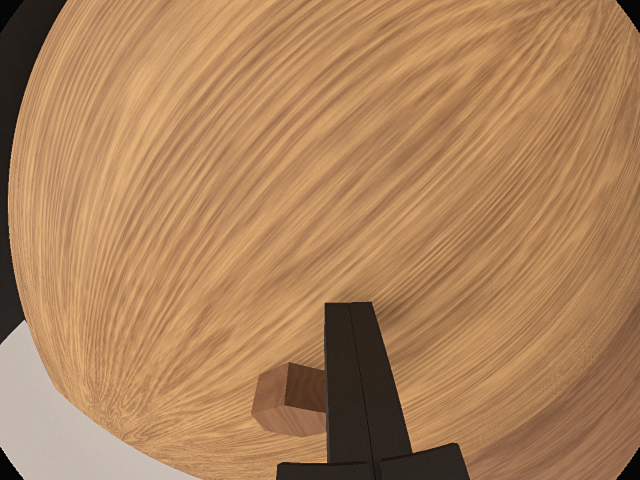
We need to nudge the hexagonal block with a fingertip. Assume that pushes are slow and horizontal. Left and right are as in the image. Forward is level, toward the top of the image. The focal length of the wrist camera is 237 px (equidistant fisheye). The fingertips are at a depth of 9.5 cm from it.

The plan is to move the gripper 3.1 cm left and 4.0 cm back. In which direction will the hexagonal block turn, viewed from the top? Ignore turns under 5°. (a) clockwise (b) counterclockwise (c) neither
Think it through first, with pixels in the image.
The push goes from [346, 321] to [281, 373].
In the image, it goes mostly left.
The center of mass is at [296, 403]. Projected to the push's height, it's at [297, 390].
The push's line passes above the center of mass.
Pushing left, above the center of mass, turns it counterclockwise.
Answer: b
